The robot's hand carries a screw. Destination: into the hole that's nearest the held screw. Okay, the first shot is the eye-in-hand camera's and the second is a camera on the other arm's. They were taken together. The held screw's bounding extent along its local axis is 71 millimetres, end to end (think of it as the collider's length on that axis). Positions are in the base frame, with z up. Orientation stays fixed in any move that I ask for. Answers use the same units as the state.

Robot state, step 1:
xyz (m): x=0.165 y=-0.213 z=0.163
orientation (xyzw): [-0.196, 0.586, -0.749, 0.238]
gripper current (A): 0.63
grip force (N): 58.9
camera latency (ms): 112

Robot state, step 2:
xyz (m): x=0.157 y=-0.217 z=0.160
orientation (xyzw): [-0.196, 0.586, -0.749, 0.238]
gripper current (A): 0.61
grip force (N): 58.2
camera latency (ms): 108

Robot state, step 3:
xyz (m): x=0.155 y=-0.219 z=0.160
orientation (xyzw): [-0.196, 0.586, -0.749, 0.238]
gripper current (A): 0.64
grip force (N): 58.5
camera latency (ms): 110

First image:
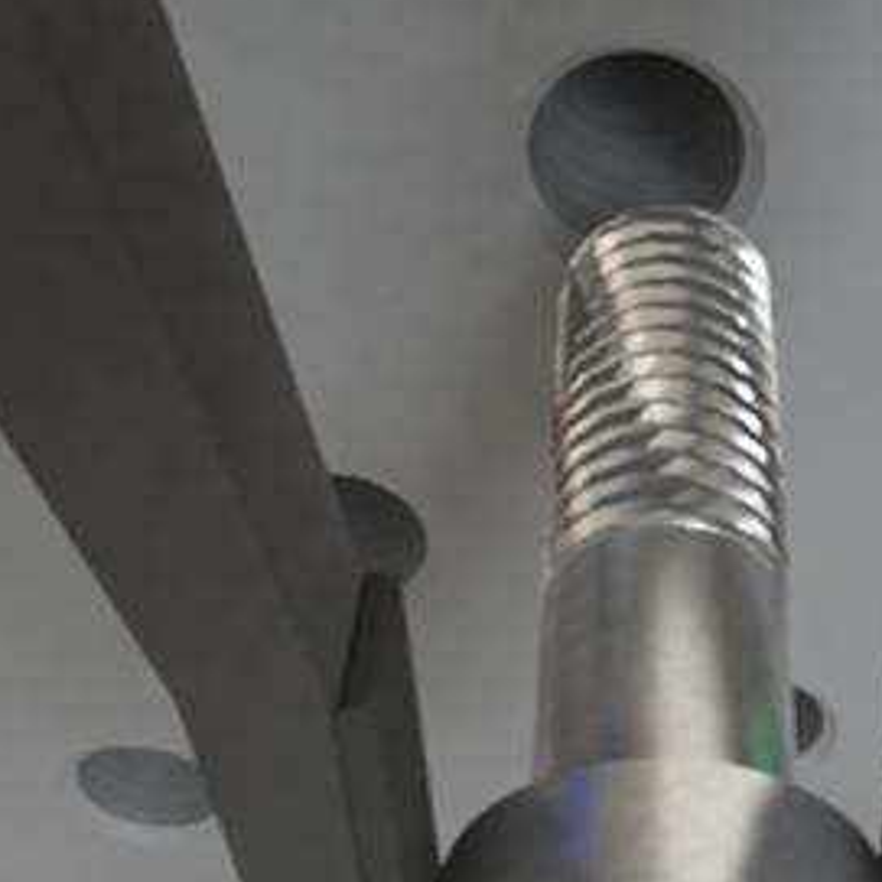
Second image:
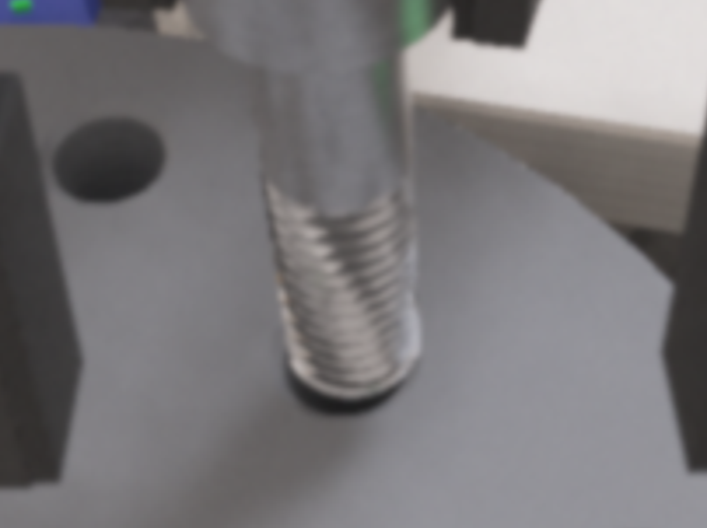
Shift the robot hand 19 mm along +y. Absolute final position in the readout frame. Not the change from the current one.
x=0.155 y=-0.200 z=0.160
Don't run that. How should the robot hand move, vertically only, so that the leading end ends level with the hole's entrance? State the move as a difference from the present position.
x=0.000 y=0.000 z=-0.009
